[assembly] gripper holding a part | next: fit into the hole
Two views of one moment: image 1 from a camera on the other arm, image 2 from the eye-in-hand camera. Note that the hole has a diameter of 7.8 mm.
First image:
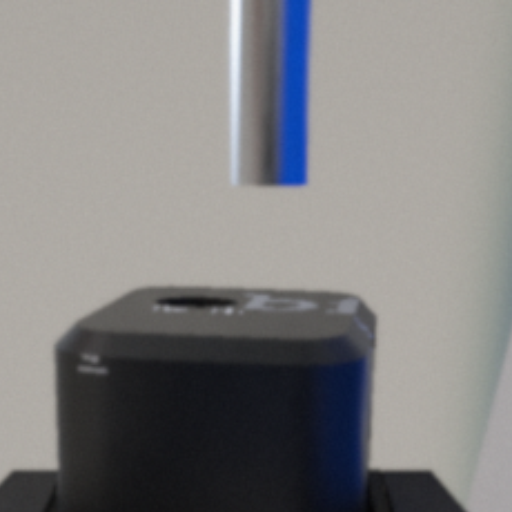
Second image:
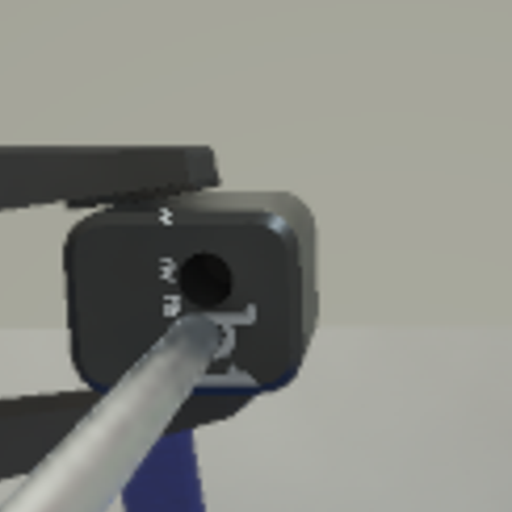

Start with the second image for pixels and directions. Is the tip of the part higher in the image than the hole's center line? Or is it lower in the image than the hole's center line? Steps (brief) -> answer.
Tip at (195, 339), hole at (205, 280)
Gap along the axis ≈ 10.8 mm
Pushed straight in, it lands at (205, 327)
Its miss has a component of 47.4 px toward the bottom of the picture
Scale that way ≈ 7.05 px/mm
Offset = 47.4 / 7.05 = 6.7 mm
=> lower
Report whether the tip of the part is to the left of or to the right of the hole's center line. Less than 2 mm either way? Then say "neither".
neither
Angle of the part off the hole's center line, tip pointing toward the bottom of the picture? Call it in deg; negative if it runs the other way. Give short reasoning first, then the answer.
Tip at (195, 339)
50 mm back along its center line: (140, 406)
If it were straight, that would be at (139, 409)
The difference has a component of 2.5 px toward the top of the picture
At about 9.07 px/mm, that's 2.5 / 9.07 = 0.3 mm
Its tail end leans asin(0.3 / 50) = 0° that way
=> 0
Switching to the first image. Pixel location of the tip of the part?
(269, 184)
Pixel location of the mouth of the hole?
(196, 302)
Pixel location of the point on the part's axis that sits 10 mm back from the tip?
(271, 66)
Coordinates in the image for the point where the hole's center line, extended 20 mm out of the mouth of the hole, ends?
(197, 74)
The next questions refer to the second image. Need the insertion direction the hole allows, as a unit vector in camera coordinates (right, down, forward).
[0.01, -0.31, 0.95]
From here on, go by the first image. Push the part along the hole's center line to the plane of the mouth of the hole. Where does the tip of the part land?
(266, 305)
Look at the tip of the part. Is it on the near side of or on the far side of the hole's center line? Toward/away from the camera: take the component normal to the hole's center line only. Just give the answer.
near side
